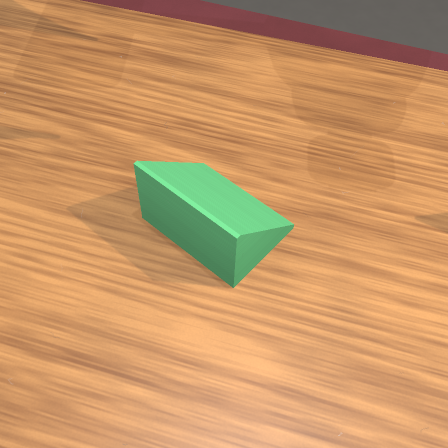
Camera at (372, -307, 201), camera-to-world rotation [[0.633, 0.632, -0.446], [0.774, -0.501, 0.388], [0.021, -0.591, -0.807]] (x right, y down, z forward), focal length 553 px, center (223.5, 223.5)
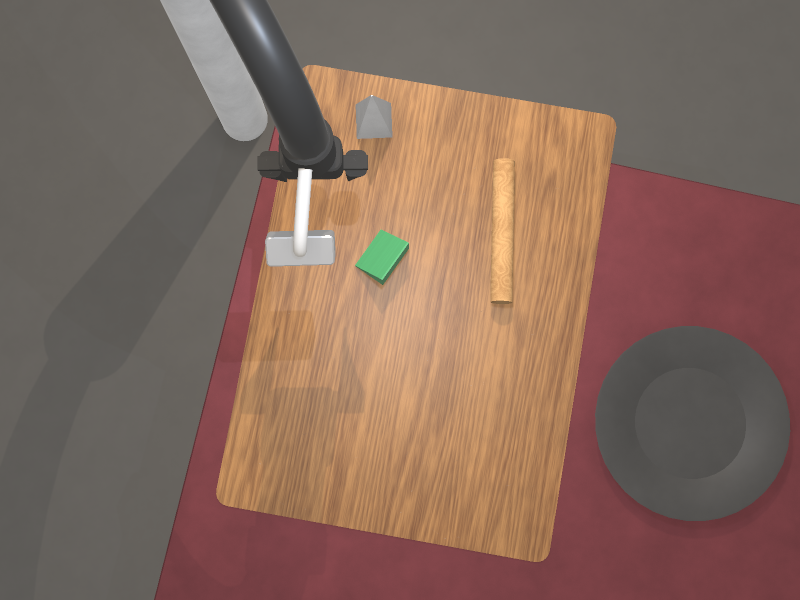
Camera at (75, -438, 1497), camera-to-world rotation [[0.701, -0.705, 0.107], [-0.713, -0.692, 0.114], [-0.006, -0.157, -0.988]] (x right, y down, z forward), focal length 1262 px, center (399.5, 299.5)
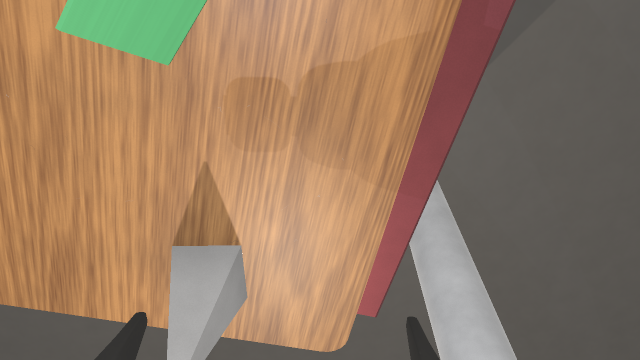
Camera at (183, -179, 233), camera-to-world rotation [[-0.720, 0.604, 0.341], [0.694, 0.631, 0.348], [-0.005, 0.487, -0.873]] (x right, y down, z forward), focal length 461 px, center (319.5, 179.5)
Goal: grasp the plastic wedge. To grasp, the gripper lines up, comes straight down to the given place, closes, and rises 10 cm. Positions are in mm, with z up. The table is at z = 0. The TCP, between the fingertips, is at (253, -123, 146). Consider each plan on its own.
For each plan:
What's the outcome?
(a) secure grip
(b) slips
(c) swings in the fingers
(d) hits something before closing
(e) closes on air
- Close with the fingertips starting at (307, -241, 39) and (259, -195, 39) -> e
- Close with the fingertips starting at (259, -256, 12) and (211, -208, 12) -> b
